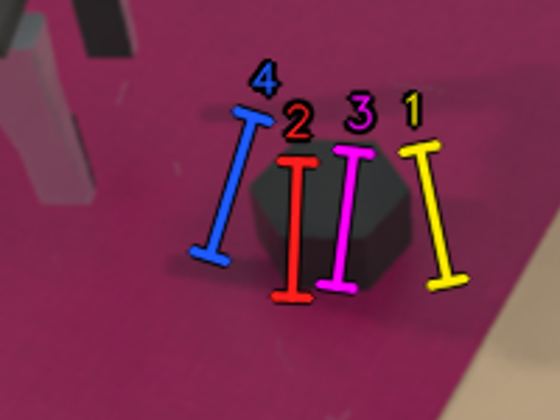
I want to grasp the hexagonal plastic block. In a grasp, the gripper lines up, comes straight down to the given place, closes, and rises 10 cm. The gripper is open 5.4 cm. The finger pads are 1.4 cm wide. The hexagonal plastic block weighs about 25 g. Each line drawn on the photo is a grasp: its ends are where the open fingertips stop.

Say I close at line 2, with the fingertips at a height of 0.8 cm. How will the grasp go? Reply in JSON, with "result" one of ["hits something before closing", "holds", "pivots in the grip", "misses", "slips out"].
{"result": "holds"}
